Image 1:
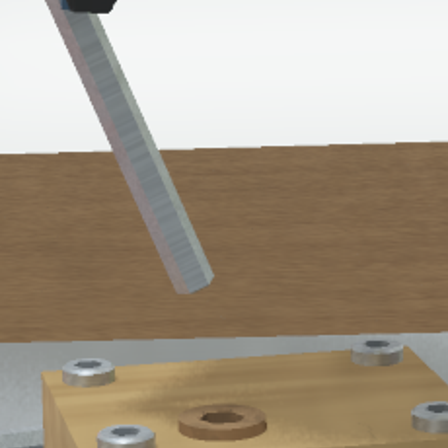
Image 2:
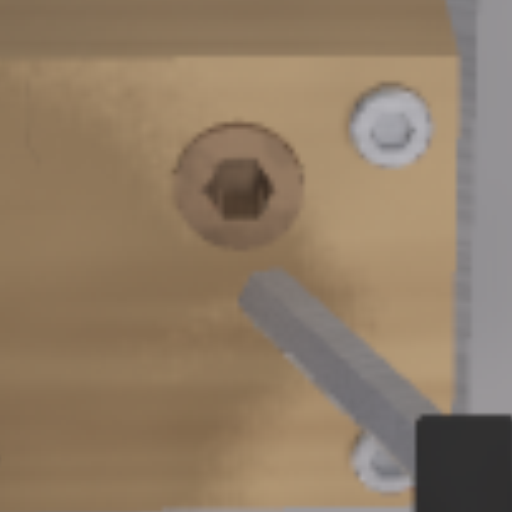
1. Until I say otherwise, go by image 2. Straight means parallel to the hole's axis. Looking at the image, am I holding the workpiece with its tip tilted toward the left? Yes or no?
Yes
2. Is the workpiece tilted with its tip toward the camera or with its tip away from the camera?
It's tilted 3° with its tip away from the camera.
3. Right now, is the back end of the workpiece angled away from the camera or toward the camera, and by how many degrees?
Toward the camera, 3 degrees
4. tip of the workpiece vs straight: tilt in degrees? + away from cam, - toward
+3°
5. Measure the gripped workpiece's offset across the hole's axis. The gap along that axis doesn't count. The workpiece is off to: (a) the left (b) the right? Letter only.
b
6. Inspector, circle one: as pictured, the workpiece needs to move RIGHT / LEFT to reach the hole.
Left
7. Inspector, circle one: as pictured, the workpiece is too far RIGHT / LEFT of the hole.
Right
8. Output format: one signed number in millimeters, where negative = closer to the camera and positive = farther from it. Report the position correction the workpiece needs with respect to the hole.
-2
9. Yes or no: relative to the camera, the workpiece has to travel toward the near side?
Yes
